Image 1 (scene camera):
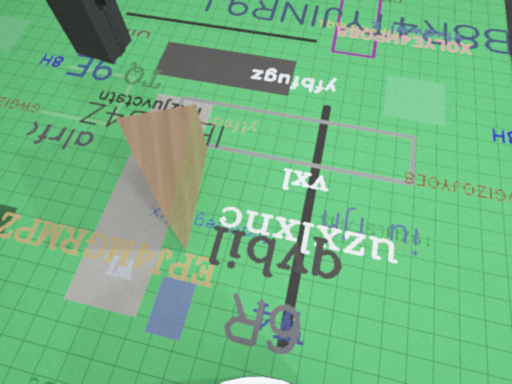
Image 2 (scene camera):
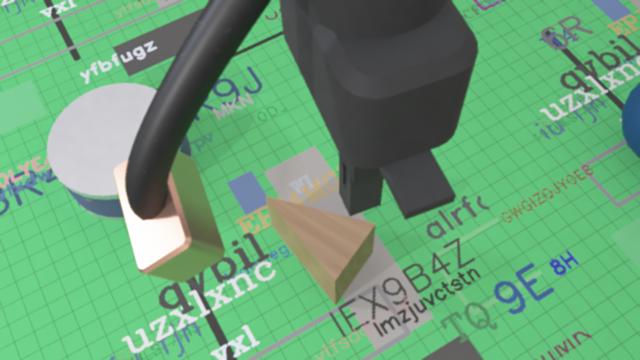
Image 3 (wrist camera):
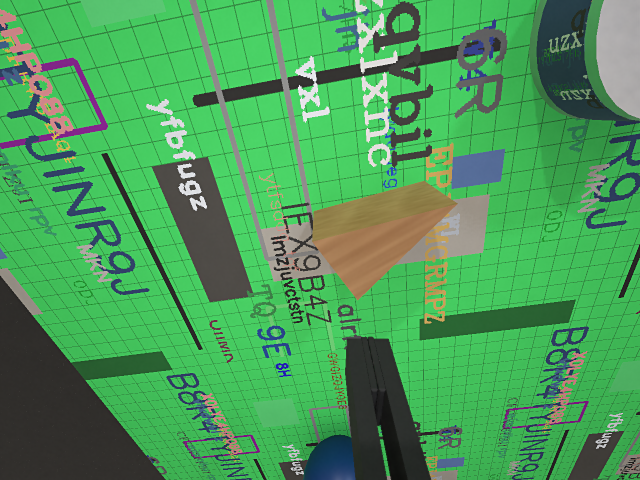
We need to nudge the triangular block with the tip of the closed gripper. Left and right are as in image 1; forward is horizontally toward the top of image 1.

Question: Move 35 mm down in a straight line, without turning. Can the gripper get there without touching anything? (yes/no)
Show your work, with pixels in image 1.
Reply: Path of the gripper's tip: [105, 49] to [134, 106]
Height above the table: 87 mm to 52 mm
Nothing is in the way.
Answer: yes
